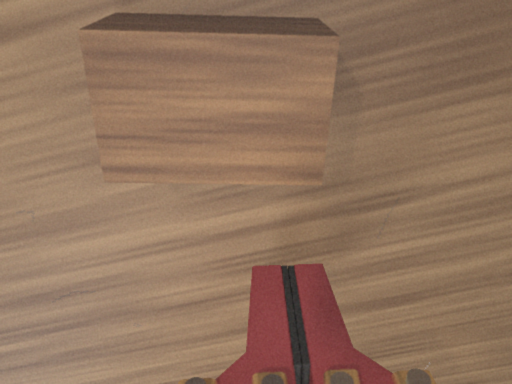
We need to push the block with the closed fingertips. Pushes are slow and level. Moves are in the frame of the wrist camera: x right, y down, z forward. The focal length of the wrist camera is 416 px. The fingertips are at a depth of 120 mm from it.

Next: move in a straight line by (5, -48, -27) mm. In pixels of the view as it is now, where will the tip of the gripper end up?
(320, 93)

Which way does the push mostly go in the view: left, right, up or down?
up

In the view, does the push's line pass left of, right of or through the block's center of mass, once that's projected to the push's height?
Right of it

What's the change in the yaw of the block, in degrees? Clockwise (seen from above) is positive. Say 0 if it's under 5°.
-36

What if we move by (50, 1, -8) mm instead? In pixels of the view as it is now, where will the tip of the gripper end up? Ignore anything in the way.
(475, 292)

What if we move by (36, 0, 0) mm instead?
(413, 283)
